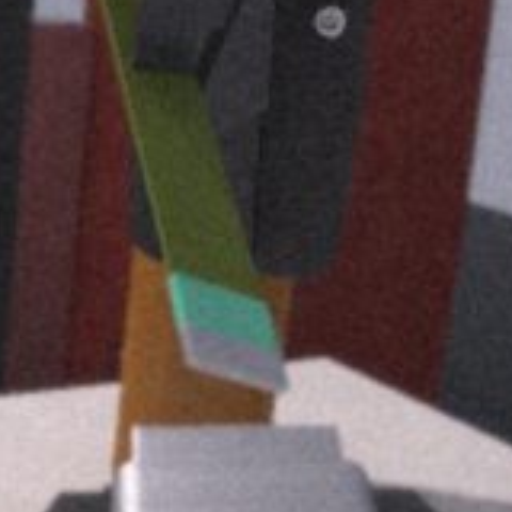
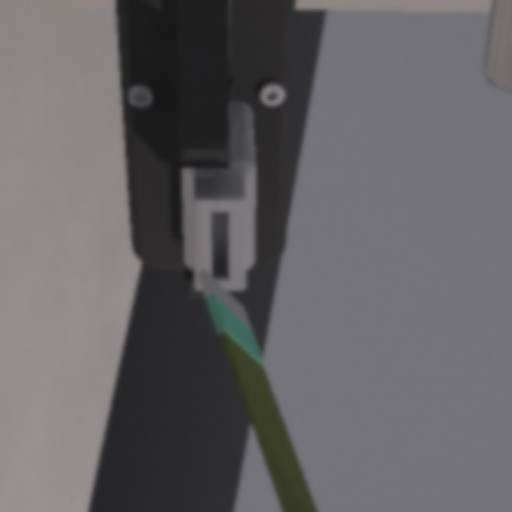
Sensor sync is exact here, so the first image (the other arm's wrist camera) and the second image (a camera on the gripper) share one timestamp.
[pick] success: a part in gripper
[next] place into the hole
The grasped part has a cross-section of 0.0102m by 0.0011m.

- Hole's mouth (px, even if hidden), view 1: x=232, y=458
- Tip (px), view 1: x=240, y=377
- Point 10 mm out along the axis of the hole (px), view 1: x=223, y=384
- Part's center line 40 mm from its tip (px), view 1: x=159, y=82
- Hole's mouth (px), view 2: x=219, y=247
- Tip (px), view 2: x=220, y=290
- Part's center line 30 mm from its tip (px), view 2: x=292, y=487
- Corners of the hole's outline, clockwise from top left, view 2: x=211, y=213, x=228, y=213, x=228, y=279, x=212, y=279
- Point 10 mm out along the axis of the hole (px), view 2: x=220, y=294
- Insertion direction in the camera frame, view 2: [-0.02, -0.69, 0.72]
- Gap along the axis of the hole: 11 mm
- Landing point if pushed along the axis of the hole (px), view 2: x=219, y=238
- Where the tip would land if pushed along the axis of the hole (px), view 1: x=251, y=457
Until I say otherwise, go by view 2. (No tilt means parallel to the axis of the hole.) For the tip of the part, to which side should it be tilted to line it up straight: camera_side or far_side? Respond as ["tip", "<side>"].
["tip", "far_side"]
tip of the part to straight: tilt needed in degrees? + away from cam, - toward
+8.5°
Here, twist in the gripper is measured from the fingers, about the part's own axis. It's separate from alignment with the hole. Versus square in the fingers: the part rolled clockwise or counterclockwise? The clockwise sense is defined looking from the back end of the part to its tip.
Counterclockwise
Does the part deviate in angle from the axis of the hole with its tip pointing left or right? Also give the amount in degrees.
Left, 14.3 deg
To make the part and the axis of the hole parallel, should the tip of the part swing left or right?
Right
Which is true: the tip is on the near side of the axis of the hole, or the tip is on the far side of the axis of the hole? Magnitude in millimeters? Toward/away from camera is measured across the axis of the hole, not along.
Near side, 2 mm
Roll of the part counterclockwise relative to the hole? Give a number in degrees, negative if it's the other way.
30.9
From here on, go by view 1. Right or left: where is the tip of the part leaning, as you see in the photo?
right
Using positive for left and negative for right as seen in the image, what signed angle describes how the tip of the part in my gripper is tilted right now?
-5.8°
